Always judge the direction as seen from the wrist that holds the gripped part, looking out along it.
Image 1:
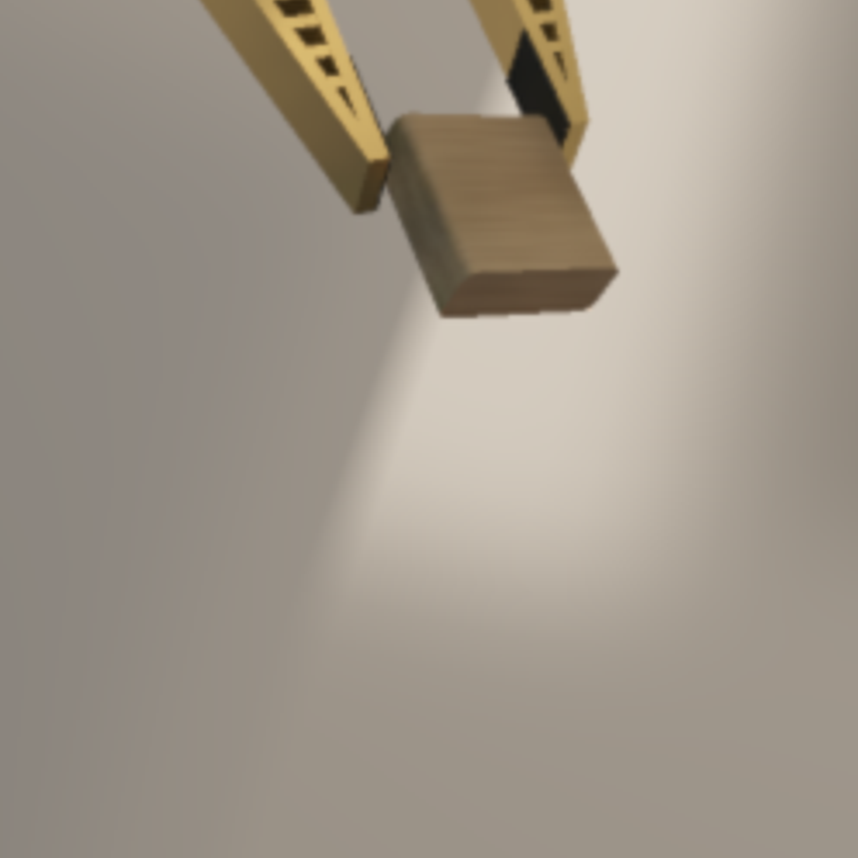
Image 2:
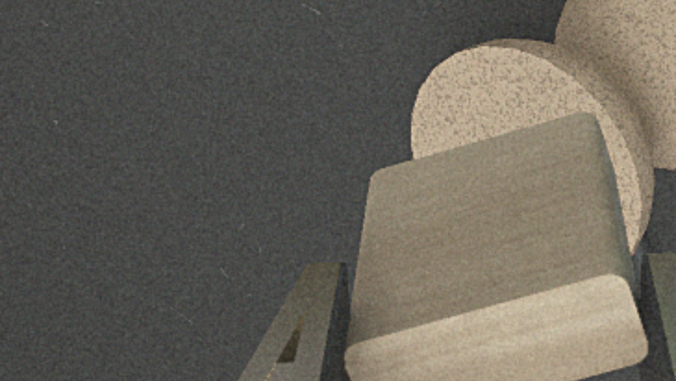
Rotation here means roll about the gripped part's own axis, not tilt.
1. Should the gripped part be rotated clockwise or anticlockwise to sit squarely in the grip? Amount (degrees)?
clockwise, 17°
